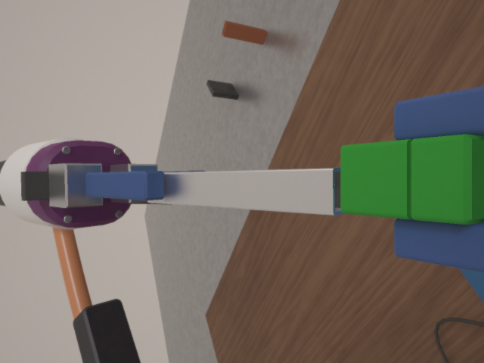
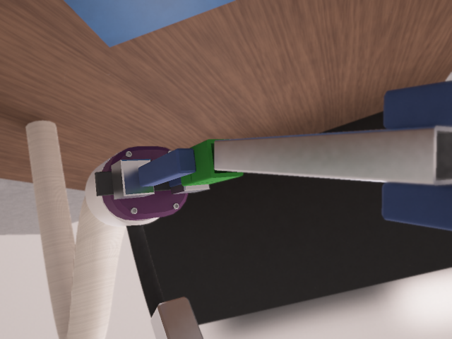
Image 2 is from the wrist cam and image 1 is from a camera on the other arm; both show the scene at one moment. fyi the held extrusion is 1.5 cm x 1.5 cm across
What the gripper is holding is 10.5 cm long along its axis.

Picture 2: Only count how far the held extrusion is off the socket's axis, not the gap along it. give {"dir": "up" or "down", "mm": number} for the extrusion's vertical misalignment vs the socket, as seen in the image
{"dir": "up", "mm": 1.1}
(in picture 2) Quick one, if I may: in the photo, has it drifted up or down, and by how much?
Up, 1.1 mm
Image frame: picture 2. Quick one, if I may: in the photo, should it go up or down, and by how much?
Down, 1.1 mm
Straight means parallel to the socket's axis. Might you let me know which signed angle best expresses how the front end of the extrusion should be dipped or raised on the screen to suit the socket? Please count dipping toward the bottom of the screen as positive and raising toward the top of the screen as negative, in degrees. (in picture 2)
+11°
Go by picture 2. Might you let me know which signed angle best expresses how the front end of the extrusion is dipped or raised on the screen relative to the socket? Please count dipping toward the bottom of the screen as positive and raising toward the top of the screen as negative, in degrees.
-11°
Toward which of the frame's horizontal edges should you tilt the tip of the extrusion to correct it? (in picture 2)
Toward the bottom edge
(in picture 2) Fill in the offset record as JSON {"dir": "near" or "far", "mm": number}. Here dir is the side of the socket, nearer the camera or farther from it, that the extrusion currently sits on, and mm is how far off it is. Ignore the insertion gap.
{"dir": "near", "mm": 3.6}
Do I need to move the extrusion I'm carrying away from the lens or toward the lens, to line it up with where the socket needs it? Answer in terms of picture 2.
I need to move it away from the lens.
